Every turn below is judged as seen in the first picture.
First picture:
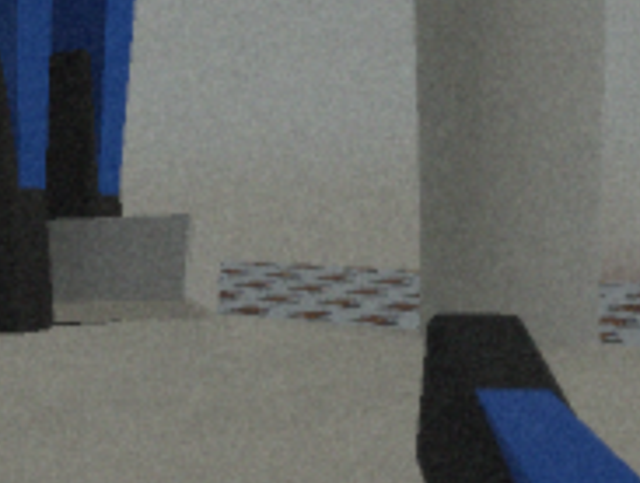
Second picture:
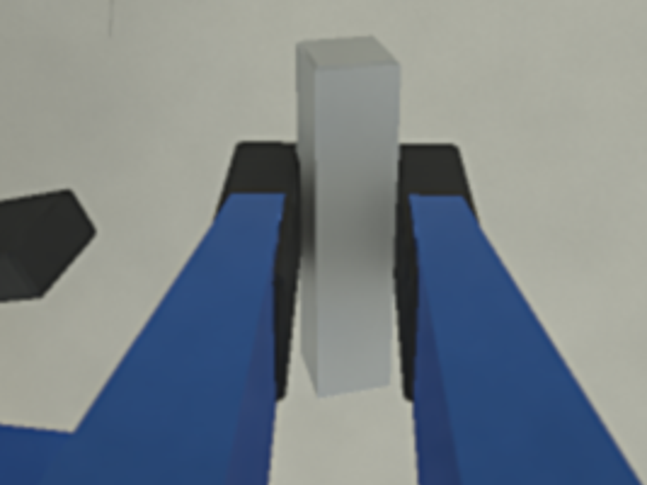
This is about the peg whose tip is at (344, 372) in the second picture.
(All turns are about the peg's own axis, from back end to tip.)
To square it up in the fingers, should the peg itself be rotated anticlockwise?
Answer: Yes

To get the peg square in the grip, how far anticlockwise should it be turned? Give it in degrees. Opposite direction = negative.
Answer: 16
